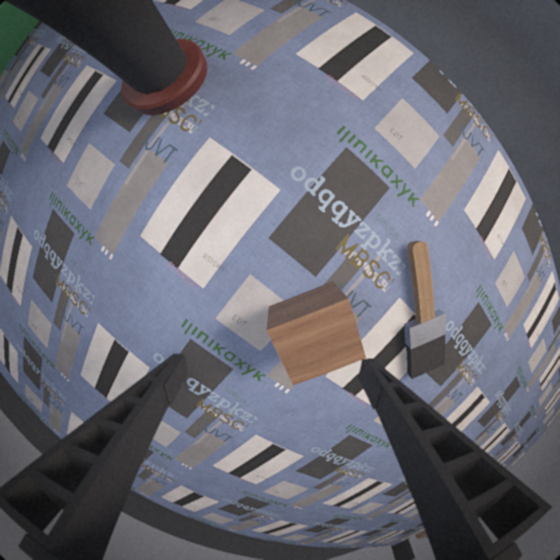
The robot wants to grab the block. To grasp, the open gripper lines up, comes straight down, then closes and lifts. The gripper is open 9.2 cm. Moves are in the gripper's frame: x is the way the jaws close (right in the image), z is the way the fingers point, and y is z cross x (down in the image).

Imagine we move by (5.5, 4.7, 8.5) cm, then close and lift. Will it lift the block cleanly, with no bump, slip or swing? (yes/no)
no
